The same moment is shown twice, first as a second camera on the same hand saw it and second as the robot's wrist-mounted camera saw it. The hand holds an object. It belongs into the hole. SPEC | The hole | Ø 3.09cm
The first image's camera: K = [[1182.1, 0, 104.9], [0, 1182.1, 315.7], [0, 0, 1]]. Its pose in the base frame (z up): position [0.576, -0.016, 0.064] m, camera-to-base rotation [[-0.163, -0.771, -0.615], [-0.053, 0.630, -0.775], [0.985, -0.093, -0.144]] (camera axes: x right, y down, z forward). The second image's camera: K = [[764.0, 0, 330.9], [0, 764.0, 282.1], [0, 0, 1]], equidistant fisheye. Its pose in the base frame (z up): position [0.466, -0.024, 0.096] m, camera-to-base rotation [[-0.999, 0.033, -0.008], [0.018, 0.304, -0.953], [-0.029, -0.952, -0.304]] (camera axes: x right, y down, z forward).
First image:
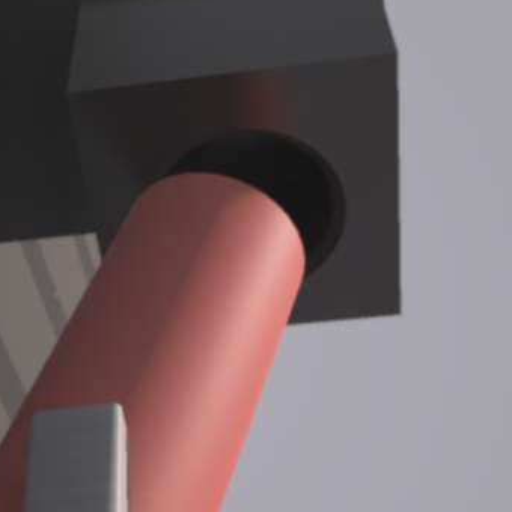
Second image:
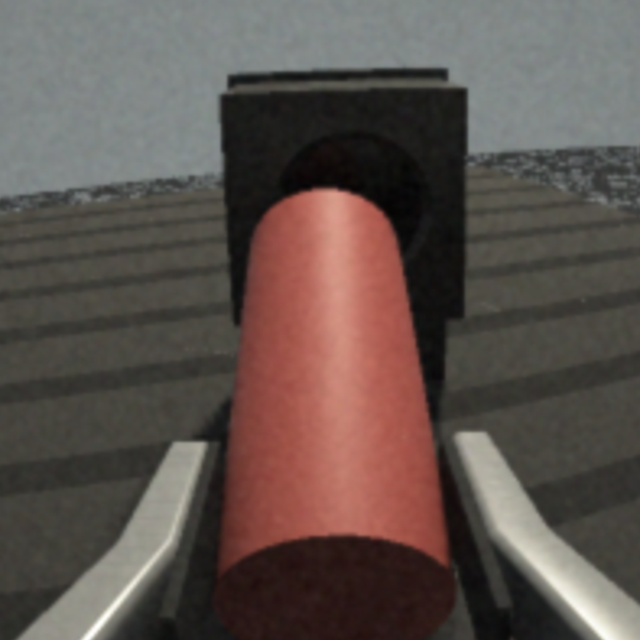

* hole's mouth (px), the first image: [243, 217]
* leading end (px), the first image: [212, 250]
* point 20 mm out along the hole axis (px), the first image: [248, 288]
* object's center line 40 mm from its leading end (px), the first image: [133, 427]
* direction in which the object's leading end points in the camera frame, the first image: [0.33, -0.63, 0.70]
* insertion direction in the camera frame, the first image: [0.05, -0.63, 0.78]
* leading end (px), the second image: [324, 255]
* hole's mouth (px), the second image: [352, 210]
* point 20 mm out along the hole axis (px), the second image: [357, 232]
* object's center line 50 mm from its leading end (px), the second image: [330, 441]
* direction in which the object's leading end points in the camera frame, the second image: [-0.02, -0.56, 0.83]
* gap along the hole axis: 17.9 mm
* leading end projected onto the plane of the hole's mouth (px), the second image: [323, 233]
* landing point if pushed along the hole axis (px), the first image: [211, 188]
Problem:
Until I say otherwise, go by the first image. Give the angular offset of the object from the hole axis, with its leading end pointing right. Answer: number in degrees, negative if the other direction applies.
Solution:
16
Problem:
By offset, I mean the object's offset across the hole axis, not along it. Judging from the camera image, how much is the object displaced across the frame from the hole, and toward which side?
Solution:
5.3 mm toward the left
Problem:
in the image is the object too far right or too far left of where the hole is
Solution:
too far left
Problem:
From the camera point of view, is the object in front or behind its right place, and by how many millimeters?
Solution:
In front, 6.2 mm
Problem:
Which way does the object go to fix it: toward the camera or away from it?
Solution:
Away from the camera, 6.2 mm.
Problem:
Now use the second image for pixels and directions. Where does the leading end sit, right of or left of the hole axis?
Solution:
left
